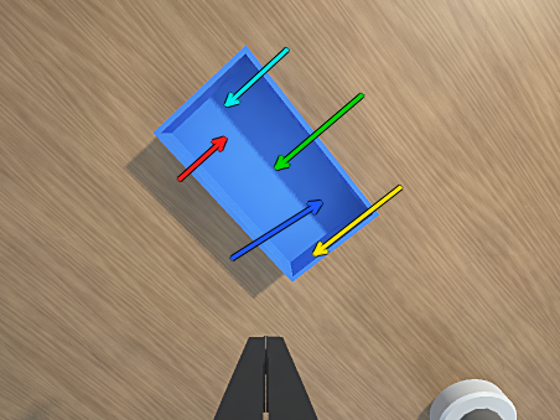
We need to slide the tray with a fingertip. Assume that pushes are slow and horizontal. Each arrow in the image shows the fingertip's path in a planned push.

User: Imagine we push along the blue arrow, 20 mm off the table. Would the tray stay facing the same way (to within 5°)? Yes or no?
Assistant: No
